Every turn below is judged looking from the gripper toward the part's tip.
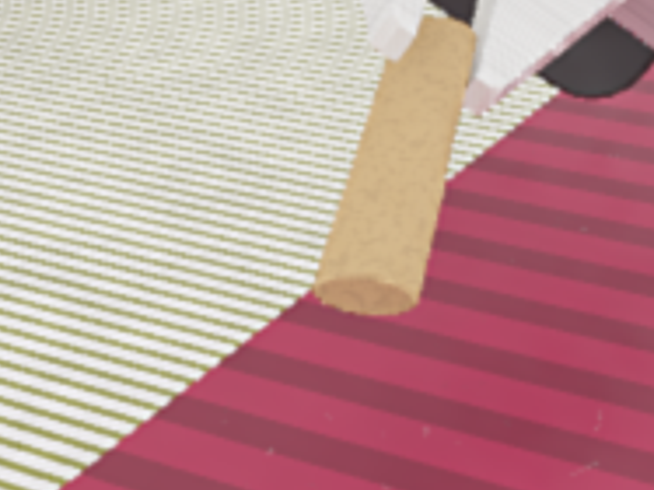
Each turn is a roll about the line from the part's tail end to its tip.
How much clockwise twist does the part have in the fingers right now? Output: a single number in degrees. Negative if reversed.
30
